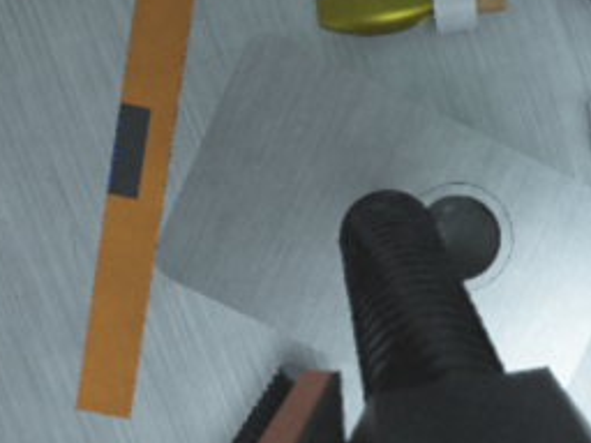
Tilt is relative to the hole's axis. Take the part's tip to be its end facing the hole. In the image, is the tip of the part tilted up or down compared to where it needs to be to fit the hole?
up
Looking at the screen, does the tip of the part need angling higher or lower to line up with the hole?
Lower
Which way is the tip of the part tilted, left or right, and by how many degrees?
Left, 14.7 degrees
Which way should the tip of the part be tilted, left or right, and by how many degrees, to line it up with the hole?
Right, 14.7 degrees
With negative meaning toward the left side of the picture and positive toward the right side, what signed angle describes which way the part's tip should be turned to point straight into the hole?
+14.7°
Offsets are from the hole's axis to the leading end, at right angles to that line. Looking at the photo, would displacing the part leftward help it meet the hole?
No
